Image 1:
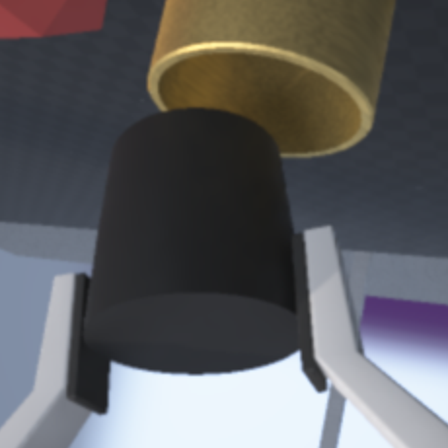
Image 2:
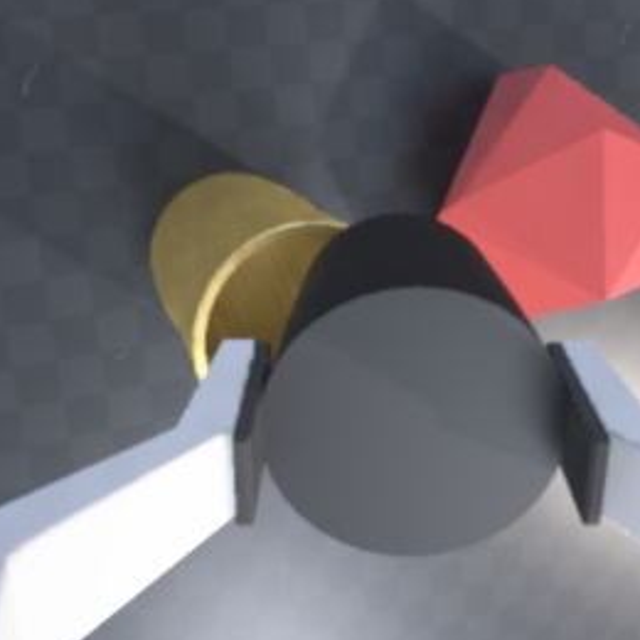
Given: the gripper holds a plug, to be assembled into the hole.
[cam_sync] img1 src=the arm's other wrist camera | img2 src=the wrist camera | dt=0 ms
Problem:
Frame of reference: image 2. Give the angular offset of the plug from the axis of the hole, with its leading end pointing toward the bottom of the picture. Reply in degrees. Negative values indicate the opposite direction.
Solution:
-11

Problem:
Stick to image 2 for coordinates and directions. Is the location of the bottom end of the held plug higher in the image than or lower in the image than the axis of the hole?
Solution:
higher

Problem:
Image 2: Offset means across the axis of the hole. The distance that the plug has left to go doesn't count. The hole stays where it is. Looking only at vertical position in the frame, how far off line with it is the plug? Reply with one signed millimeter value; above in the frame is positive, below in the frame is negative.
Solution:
+6.0 mm

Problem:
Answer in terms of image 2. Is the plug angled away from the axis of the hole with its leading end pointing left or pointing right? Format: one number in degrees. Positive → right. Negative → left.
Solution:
+17

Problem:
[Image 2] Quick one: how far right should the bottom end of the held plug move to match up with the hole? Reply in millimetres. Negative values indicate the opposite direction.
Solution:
-11.8

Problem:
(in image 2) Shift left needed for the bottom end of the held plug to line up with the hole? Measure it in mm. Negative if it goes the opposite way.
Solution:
+11.8
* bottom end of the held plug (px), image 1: (195, 165)
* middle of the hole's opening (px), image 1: (257, 110)
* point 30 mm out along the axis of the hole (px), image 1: (220, 283)
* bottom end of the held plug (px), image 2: (399, 307)
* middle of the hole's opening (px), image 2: (312, 337)
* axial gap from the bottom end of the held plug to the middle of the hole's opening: 8.0 mm
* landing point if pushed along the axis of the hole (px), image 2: (382, 296)
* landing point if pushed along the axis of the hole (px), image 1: (204, 124)

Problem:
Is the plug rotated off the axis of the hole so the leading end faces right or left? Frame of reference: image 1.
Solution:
left

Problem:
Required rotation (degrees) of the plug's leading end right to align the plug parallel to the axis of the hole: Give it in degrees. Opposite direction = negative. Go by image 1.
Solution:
+11
